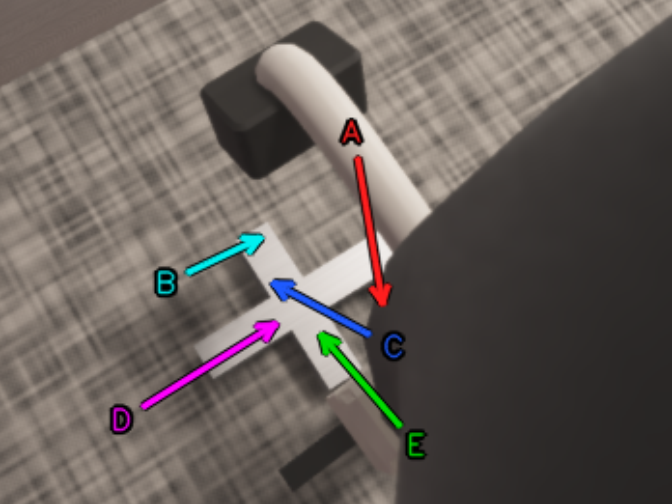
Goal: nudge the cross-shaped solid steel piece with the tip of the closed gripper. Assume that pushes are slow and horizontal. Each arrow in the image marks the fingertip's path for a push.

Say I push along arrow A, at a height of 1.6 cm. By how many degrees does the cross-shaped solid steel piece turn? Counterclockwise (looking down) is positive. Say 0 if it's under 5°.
-37

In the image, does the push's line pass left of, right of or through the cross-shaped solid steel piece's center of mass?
Right of it
